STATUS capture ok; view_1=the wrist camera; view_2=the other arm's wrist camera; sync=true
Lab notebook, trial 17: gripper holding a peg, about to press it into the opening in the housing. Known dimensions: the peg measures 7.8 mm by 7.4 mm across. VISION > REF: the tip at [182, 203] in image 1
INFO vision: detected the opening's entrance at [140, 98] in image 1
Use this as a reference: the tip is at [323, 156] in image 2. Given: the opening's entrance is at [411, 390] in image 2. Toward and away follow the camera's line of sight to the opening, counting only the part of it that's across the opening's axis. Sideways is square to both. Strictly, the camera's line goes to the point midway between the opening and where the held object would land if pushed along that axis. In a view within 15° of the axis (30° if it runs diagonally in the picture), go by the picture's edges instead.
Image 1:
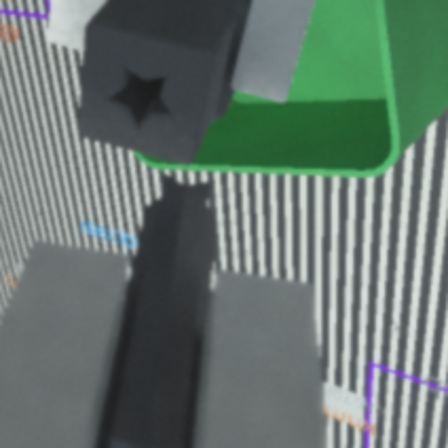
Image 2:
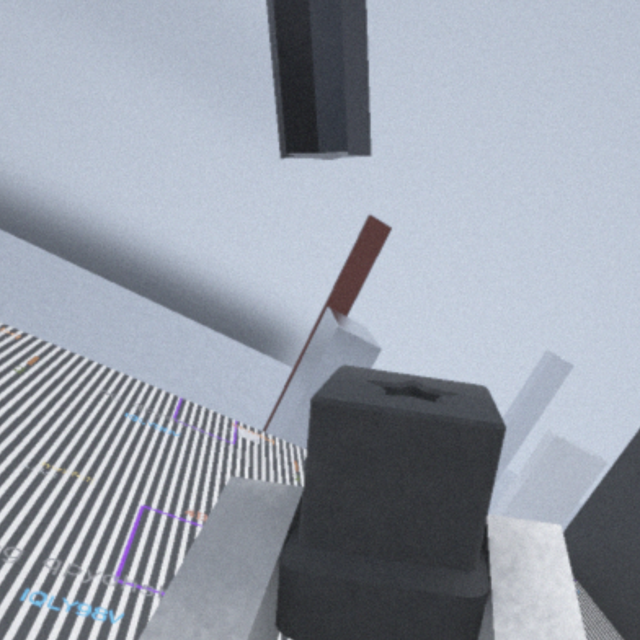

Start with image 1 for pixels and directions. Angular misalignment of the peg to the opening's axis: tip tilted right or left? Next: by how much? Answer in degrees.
7° left

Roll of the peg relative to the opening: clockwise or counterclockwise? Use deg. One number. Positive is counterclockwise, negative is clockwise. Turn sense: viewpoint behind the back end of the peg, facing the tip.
1

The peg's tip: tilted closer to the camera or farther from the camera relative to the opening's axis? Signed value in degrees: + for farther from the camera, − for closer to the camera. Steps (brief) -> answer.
Tip at [182, 203]
30 mm back along its center line: [148, 426]
If it were straight, that would be at [86, 430]
The difference has a component of 26.7 px closer to the camera
At about 7.91 px/mm, that's 26.7 / 7.91 = 3.4 mm
Its back end leans asin(3.4 / 30) = 7° that way, so its tip points farther from the camera
Answer: 7
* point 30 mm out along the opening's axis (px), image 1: [51, 245]
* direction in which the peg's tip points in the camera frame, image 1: [0.11, -0.59, 0.80]
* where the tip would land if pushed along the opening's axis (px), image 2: [305, 374]
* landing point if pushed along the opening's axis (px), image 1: [218, 119]

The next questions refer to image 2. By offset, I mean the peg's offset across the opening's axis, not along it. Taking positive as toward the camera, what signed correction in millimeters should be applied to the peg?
+1.0 mm

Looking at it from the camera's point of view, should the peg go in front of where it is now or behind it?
front
